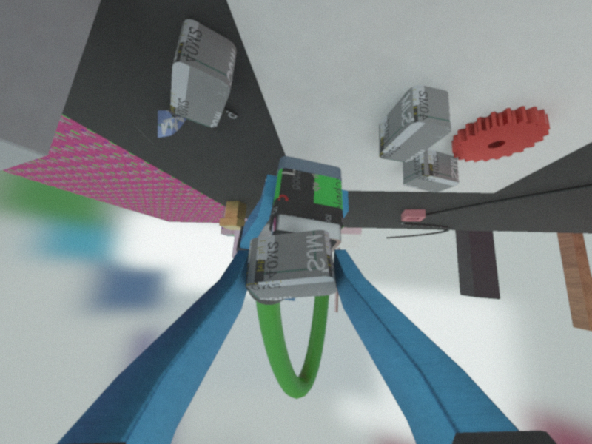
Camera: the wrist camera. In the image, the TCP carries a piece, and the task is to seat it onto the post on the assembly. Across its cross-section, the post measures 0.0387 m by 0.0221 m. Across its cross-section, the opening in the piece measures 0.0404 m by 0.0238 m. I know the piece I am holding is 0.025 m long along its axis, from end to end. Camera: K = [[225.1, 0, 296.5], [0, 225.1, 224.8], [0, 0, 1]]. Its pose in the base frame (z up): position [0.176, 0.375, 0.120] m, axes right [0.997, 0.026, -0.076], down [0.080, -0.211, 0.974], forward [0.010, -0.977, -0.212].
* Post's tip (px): (304, 243)
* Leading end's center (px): (292, 245)
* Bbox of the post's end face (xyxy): [268, 228, 343, 255]
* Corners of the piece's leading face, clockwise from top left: (247, 238), (328, 228), (332, 252), (262, 260)
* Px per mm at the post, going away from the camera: 0.8
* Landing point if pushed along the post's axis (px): (292, 241)
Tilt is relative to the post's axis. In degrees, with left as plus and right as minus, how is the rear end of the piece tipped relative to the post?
-5°
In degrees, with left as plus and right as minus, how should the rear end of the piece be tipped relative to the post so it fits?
+5°
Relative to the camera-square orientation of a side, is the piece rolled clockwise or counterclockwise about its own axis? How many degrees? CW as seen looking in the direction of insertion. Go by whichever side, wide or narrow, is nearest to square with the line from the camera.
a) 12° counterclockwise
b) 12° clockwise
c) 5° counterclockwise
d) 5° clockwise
a
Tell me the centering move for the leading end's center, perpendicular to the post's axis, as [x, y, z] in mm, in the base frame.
[6.9, -1.1, 0.4]
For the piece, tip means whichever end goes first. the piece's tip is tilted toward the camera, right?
no
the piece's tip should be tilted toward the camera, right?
yes
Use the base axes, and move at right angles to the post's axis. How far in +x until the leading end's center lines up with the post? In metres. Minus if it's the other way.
0.0069
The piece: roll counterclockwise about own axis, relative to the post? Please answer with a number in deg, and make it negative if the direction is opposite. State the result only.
24
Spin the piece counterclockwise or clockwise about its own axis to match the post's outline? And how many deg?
24° clockwise
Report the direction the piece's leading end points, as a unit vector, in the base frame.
[-0.08, -0.39, -0.92]
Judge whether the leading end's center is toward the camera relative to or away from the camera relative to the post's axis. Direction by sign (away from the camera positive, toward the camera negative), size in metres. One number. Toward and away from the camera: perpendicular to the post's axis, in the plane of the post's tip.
-0.0014
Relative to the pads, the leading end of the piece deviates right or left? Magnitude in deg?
0°
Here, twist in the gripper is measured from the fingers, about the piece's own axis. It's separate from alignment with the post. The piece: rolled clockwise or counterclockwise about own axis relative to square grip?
Counterclockwise
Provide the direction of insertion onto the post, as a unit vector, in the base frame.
[0.00, -0.32, -0.95]
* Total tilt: 6°
